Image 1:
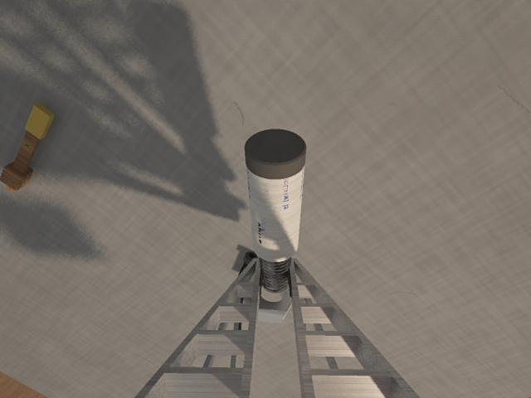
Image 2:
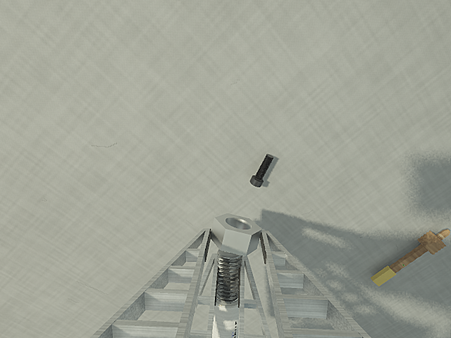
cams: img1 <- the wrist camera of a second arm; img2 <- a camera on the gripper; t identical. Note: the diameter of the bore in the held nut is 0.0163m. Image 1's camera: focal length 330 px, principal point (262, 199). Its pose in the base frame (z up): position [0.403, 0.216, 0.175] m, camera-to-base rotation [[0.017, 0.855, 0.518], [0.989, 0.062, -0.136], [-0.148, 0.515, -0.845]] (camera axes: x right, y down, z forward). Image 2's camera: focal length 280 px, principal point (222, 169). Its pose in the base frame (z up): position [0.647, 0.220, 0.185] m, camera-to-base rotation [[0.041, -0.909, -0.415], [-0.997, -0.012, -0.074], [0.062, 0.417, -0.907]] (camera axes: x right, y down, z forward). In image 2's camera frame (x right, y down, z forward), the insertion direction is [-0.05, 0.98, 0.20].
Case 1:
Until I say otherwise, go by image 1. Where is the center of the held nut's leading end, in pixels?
(272, 287)
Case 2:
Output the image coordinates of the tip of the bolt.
(274, 280)
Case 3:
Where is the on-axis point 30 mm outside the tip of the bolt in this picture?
(274, 308)
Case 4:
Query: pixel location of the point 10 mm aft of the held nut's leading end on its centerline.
(268, 297)
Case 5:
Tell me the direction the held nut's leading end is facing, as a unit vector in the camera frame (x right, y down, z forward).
[0.15, -0.70, -0.70]
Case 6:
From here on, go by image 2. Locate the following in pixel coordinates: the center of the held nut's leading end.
(233, 243)
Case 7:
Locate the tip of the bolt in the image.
(230, 251)
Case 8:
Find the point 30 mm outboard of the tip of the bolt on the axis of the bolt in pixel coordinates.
(232, 205)
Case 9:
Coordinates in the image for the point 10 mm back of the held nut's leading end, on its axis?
(237, 228)
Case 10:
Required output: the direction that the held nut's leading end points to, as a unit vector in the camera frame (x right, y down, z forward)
[-0.23, 0.95, 0.20]
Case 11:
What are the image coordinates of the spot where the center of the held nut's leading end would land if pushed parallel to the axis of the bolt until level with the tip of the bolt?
(232, 252)
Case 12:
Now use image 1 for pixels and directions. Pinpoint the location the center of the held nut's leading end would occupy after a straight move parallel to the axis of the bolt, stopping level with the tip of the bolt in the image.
(272, 282)
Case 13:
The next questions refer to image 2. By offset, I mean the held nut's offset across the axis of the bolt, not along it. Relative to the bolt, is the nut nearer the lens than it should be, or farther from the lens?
Nearer
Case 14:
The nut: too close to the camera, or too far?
Too close
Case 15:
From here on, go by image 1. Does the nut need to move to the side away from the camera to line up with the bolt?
Yes
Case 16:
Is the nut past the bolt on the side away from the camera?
No
